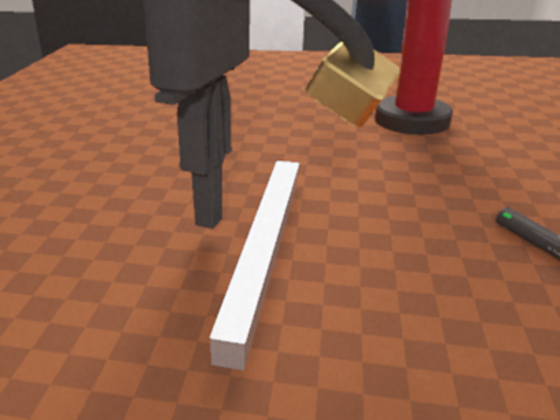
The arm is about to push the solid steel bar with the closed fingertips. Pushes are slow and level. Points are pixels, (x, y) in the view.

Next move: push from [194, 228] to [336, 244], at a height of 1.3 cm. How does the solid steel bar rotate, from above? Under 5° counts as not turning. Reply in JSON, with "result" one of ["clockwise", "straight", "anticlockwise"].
{"result": "clockwise"}
